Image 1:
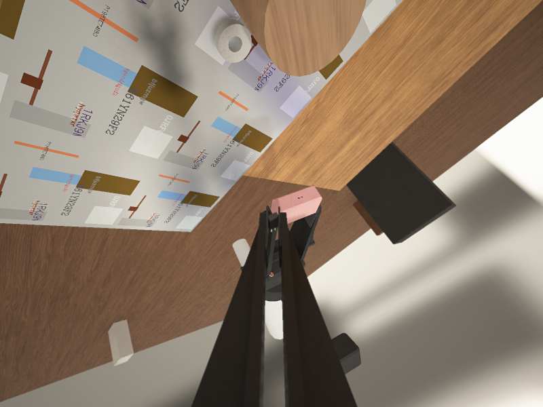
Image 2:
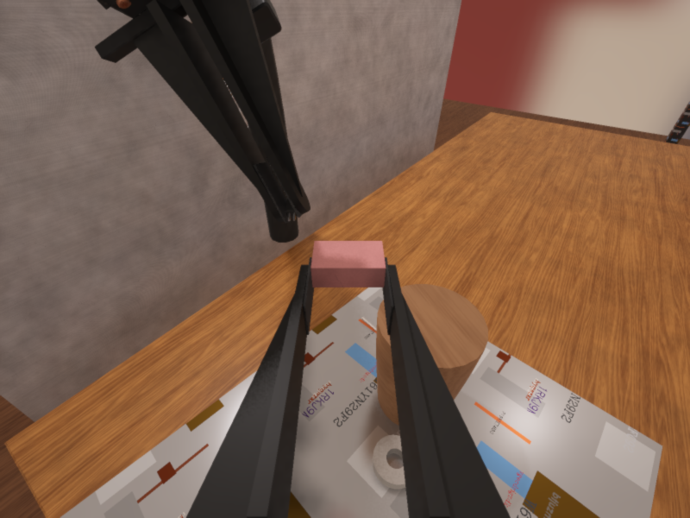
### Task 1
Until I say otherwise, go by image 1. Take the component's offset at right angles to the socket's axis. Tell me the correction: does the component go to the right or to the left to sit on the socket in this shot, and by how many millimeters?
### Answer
To the right, 12.2 millimeters
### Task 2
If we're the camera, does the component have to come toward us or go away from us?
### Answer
away from us
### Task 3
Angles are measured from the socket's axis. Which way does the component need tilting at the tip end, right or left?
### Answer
Left
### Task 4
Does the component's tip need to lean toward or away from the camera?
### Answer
It needs to lean toward the camera.
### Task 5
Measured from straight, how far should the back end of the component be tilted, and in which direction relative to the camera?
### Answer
4°, away from the camera
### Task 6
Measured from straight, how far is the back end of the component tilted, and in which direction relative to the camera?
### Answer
4°, toward the camera
